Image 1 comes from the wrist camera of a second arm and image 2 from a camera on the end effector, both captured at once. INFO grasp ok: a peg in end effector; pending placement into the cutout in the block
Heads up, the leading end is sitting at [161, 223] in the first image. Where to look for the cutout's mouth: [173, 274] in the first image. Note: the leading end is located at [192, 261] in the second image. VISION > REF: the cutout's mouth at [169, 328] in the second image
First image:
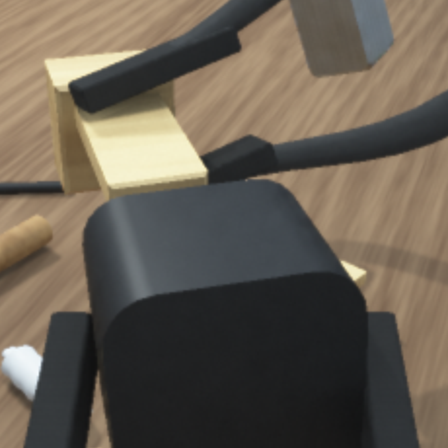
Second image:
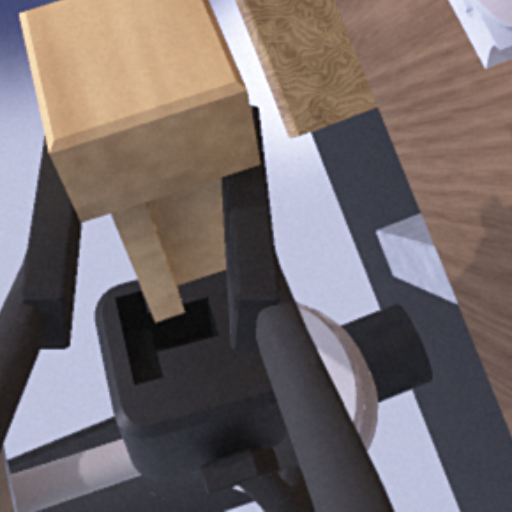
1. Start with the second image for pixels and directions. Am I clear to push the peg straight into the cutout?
No. Swing the peg's rear end 5 degrees right and 4 degrees closer to the camera, pivoting on its leading end. Move the peg 6.0 mm left and 1.6 mm farther from the camera. Then slide it straight in.
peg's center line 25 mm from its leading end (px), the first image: [132, 165]
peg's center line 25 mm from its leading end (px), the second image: [167, 182]
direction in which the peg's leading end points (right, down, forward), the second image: [0.16, 0.66, 0.73]
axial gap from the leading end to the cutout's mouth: 31.0 mm
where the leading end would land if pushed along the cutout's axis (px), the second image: [200, 331]
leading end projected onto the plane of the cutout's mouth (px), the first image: [191, 306]
